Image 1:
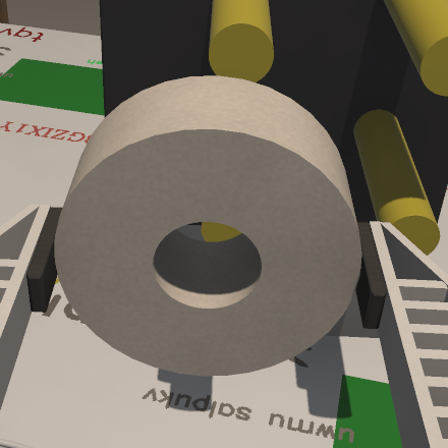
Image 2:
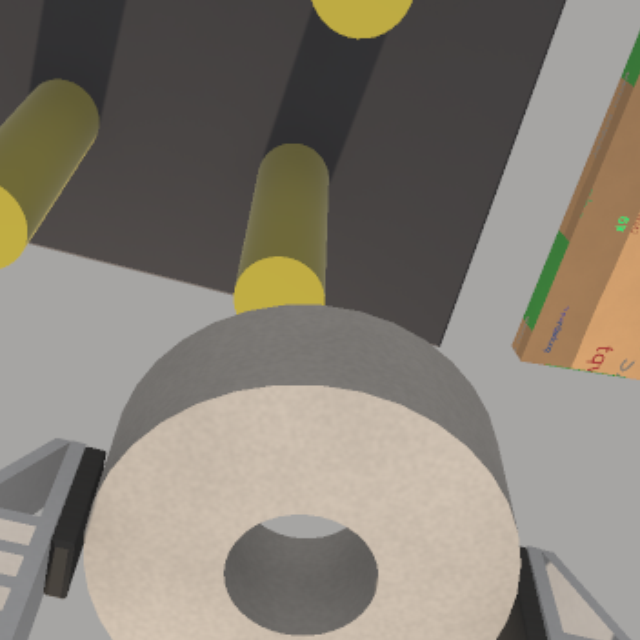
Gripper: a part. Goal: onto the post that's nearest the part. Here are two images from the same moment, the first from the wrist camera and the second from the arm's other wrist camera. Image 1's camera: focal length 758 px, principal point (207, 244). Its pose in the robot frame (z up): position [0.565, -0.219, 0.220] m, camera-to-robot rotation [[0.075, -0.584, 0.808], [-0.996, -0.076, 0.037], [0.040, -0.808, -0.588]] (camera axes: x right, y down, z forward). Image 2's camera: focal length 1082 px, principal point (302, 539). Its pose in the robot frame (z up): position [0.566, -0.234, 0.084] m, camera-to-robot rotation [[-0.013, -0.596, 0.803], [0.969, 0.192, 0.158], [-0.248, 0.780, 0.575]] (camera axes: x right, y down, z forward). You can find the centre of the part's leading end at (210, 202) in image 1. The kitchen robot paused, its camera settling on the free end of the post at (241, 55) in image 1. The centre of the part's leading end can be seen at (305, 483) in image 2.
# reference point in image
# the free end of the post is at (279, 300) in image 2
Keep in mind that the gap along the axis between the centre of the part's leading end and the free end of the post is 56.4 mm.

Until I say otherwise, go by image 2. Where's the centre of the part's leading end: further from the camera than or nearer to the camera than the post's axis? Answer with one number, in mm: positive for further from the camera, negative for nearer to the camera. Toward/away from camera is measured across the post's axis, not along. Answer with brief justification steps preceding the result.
Image 2: leading end at (305, 483), post at (279, 300)
Image 1: leading end at (210, 202), post at (241, 55)
Let g be the gap along the axis, d the offset away from image 2's camera, and s the offset to the right in image 2
s ≈ 5.6 mm
In image 2 it looks 20.3 mm out along the axis: 0.4 g + 0.92 d - 0.04 s = 20.3
In image 1 it looks 23.7 mm out along the axis: 0.37 g - 0.92 d + 0.08 s = 23.7
Solving: g = 56.9 mm, d = -2.4 mm
So: -2.4

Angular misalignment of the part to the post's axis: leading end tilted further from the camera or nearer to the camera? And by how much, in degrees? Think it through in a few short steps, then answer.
If it were straight, the part would be seen about 33° from end-on
It's seen about 34° from end-on
Its rear end leans 34 - 33 = 1° further from the camera, so its leading end points nearer to the camera
So: 1° nearer
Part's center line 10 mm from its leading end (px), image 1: (208, 237)
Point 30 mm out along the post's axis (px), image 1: (241, 115)
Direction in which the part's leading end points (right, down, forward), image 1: [0.04, -0.58, 0.81]
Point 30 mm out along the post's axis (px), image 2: (268, 389)
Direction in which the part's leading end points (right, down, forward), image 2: [0.03, -0.59, 0.80]
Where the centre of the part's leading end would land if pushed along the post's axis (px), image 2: (315, 290)
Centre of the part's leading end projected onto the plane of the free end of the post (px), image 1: (217, 67)
